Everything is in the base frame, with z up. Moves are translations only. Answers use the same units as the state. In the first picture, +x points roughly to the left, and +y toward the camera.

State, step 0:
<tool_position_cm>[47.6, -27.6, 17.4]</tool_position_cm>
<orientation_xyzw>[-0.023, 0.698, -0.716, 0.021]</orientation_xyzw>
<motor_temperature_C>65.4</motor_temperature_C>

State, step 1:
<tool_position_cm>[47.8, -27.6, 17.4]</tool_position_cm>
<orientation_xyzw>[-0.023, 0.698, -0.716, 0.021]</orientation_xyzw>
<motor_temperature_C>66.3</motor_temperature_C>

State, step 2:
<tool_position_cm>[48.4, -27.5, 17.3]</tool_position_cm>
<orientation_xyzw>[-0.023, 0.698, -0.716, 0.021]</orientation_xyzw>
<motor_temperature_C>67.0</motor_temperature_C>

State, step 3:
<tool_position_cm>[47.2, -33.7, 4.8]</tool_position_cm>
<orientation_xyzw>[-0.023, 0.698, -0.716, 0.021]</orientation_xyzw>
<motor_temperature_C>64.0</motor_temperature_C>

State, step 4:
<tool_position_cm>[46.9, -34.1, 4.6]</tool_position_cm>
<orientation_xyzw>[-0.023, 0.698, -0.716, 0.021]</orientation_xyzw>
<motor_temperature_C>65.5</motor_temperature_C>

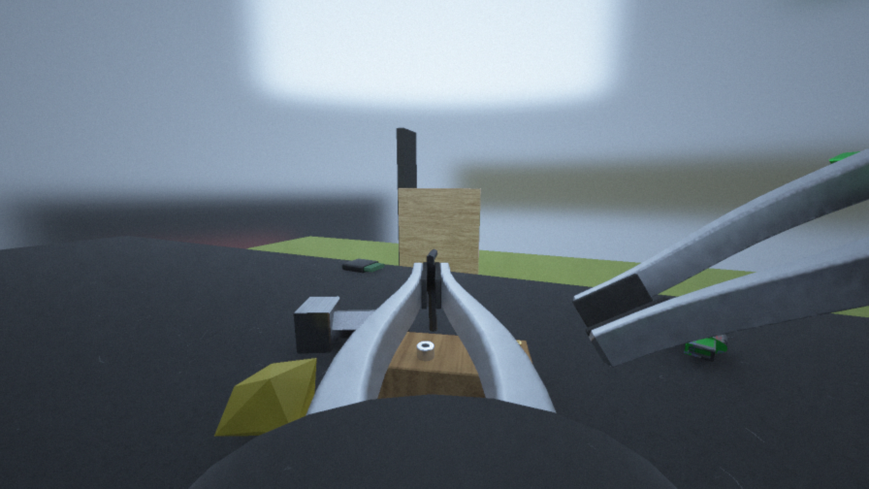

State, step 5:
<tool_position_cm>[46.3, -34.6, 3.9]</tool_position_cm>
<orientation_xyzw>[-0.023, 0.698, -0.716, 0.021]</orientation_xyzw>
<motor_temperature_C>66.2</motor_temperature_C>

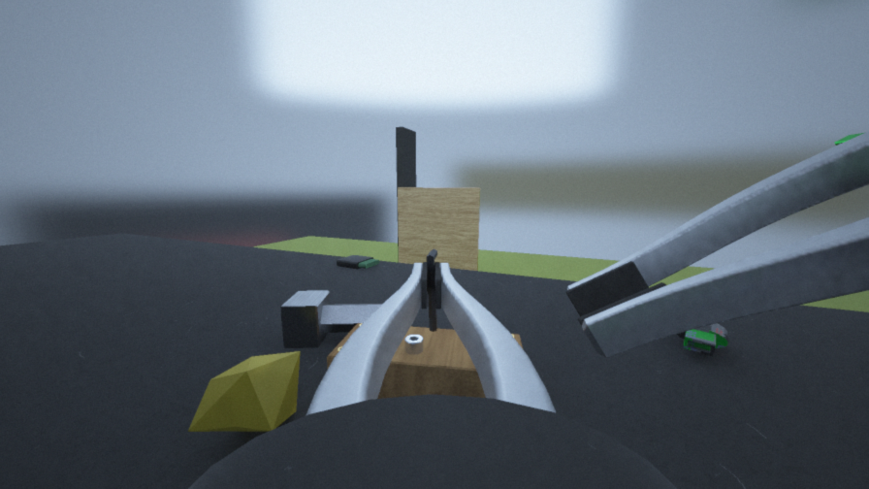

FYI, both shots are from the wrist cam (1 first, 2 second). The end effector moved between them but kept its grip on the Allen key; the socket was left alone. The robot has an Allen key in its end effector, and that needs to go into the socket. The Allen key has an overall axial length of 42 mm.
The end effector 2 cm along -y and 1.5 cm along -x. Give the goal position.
[44.8, -36.6, 3.9]
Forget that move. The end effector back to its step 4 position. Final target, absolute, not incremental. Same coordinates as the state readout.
[46.9, -34.1, 4.6]
